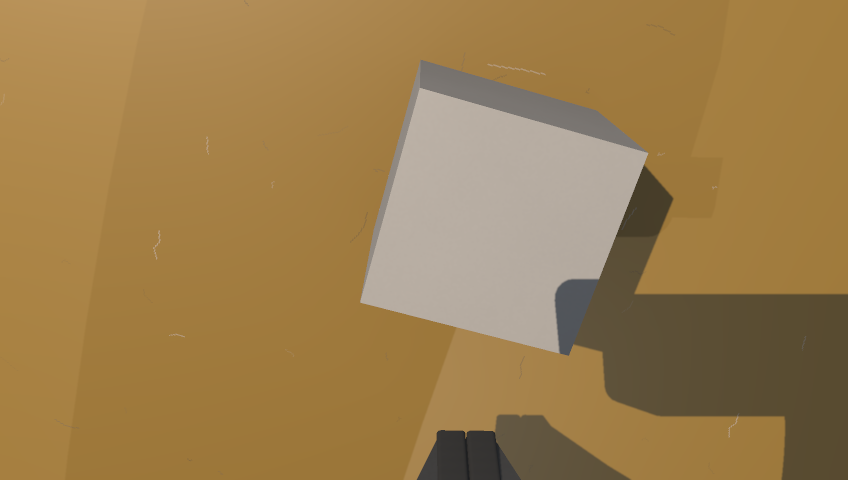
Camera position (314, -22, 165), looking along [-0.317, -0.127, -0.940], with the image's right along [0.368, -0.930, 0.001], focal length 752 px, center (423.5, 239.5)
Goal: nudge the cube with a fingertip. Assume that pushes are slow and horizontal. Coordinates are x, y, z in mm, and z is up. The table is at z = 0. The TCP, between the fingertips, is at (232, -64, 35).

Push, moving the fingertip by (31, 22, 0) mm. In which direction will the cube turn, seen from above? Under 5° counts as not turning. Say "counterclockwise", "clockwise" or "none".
clockwise

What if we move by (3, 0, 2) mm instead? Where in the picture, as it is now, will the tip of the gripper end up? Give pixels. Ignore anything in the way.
(471, 438)

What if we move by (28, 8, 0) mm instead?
(486, 315)

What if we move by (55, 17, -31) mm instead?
(480, 136)

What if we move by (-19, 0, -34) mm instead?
(429, 423)

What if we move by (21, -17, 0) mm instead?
(587, 388)

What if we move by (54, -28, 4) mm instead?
(719, 270)

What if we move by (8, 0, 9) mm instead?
(483, 440)
